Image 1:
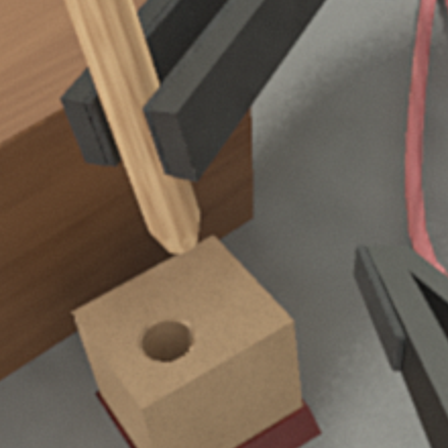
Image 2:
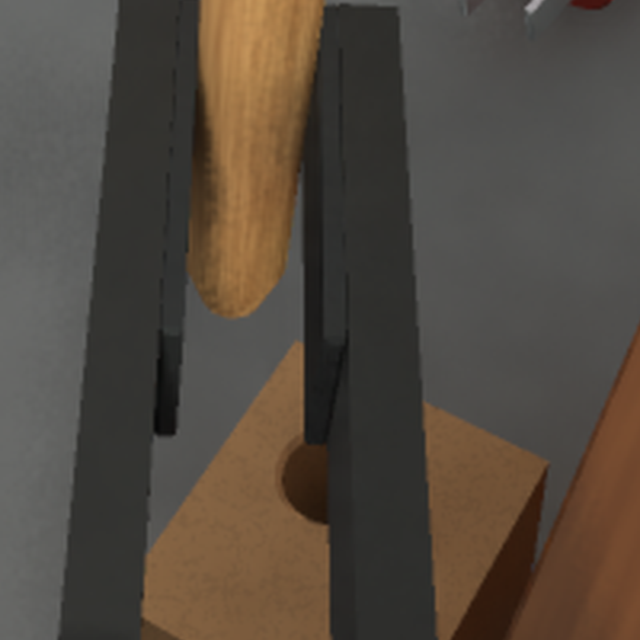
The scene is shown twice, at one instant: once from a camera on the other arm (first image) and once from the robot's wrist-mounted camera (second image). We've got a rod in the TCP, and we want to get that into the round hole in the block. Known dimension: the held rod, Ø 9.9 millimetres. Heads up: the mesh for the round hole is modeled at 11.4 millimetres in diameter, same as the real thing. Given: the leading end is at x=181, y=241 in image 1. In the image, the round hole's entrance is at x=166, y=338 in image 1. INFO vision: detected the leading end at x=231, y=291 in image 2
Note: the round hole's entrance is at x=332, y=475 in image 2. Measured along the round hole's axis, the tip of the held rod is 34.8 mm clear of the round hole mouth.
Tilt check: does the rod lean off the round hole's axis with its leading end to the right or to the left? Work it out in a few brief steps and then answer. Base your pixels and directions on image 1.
Leading end at x=181, y=241
50 mm back along its center line: x=103, y=16
If it were straight, that would be at x=135, y=20
The difference has a component of 29.6 px to the left
At about 6.45 px/mm, that's 29.6 / 6.45 = 4.6 mm
Its back end leans asin(4.6 / 50) = 5° that way, so its leading end points to the right
Final answer: right
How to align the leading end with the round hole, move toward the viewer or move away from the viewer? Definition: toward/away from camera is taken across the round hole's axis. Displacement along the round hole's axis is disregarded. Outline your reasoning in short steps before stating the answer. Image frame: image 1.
Image 1: leading end at x=181, y=241, round hole at x=166, y=338
Image 2: leading end at x=231, y=291, round hole at x=332, y=475
Let g be the gap along the axis, d the offset away from image 1's camera, and s the offset to the right in image 1
s ≈ 7.3 mm
In image 1 it looks 16.9 mm out along the axis: 0.62 g + 0.78 d - 0.02 s = 16.9
In image 2 it looks 17.4 mm out along the axis: 0.5 g - 0.68 d - 0.54 s = 17.4
Solving: g = 34.8 mm, d = -5.8 mm
Final answer: away
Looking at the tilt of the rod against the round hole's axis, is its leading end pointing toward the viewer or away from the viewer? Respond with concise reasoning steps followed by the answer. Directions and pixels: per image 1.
If it were straight, the rod would be seen about 44° from end-on
It's seen about 48° from end-on
Its back end leans 48 - 44 = 4° away from the viewer, so its leading end points toward the viewer
Final answer: toward
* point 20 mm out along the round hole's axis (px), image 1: x=151, y=278
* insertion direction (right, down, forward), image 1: [0.17, 0.69, 0.70]
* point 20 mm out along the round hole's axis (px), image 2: x=330, y=376
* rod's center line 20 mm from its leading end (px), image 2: x=245, y=159
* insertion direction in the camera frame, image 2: [0.07, 0.68, 0.73]
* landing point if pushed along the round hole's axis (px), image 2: x=248, y=475
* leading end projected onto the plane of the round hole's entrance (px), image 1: x=204, y=352
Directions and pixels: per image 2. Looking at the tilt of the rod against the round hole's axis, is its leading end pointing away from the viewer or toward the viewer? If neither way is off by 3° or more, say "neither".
neither
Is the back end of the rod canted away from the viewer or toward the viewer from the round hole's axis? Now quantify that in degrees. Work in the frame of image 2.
0°
